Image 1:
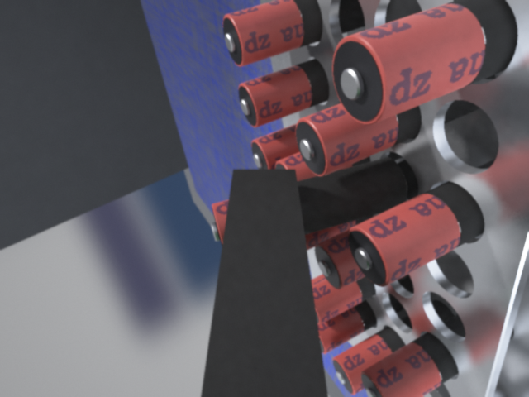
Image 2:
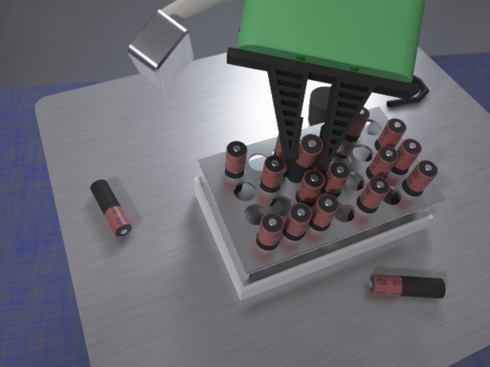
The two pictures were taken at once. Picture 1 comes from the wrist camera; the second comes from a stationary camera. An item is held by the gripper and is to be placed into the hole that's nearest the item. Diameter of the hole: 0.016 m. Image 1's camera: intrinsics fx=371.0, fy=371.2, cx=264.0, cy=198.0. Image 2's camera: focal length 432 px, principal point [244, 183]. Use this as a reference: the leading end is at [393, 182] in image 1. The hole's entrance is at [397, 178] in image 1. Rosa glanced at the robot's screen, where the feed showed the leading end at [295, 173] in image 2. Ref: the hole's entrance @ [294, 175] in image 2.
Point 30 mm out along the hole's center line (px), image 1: [303, 221]
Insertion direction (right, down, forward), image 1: [0.89, -0.38, 0.24]
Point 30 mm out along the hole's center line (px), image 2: [302, 151]
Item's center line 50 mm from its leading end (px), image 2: [312, 144]
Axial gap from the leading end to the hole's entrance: 1.3 mm
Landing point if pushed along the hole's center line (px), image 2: [295, 174]
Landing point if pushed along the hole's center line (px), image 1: [397, 180]
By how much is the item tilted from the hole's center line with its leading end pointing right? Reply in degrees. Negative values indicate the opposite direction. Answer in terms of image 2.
-4
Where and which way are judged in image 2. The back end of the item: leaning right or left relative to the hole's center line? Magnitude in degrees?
Right, 4 deg
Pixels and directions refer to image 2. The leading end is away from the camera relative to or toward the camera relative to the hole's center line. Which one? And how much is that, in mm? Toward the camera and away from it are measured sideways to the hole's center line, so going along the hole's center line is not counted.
Away, 0.4 mm
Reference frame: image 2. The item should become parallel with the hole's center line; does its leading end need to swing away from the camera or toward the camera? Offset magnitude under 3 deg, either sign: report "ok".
Toward
